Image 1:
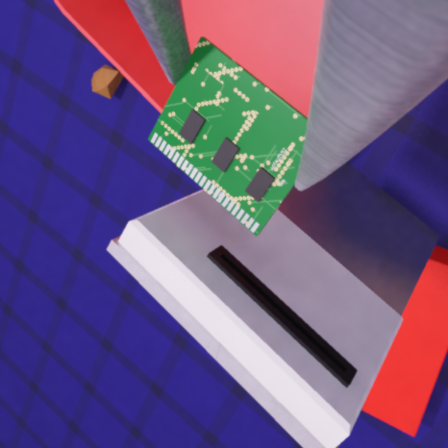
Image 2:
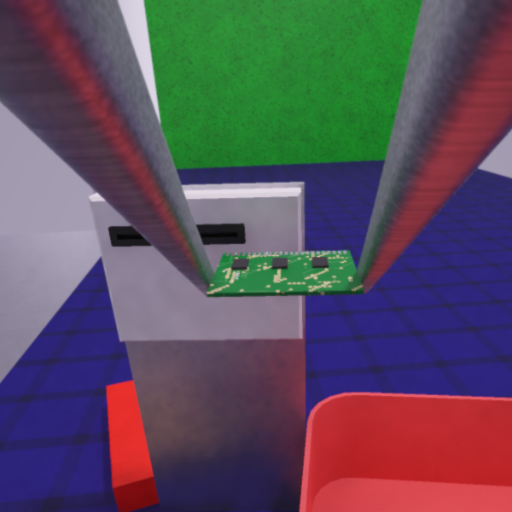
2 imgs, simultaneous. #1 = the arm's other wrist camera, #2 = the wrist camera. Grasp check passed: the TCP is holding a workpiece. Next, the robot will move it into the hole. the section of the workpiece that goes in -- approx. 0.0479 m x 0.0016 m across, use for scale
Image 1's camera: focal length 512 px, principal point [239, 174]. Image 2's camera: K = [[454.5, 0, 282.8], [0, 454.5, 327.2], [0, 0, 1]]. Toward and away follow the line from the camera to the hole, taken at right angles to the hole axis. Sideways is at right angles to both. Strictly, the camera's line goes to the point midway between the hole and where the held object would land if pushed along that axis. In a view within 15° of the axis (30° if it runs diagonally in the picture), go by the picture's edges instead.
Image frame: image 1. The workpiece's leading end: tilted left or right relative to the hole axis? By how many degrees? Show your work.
Leading end at [201, 185]
30 mm back along its center line: [247, 109]
If it were straight, that would be at [247, 109]
The difference has a component of 0.0 px right
At about 3.43 px/mm, that's 0.0 / 3.43 = 0.0 mm
Its rear end leans asin(0.0 / 30) = 0° that way
Final answer: 0 degrees
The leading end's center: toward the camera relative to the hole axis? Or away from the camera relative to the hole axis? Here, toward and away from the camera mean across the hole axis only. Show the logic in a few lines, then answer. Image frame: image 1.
Image 1: leading end at [201, 185], hole at [281, 310]
Image 2: leading end at [286, 253], hole at [176, 235]
Let g be the gap along the axis, d the offset away from image 1's camera, and s the offset to the right in image 1
s ≈ -41.7 mm
In image 1 it looks 12.5 mm out along the axis: 0.8 g + 0.59 d + 0.1 s = 12.5
In image 2 it looks 35.0 mm across the axis (right is positive): 0.82 d - 0.57 s = 35.0
Solving: g = 10.7 mm, d = 13.7 mm
Final answer: Away
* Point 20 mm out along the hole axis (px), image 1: [318, 265]
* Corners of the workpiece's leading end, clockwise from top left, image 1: [148, 140], [151, 139], [257, 234], [254, 235]
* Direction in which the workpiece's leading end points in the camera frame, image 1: [-0.48, 0.75, 0.46]
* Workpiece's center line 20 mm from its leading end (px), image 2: [285, 272]
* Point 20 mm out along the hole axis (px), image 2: [164, 250]
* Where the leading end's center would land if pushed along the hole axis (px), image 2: [286, 245]
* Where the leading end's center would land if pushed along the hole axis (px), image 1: [186, 209]
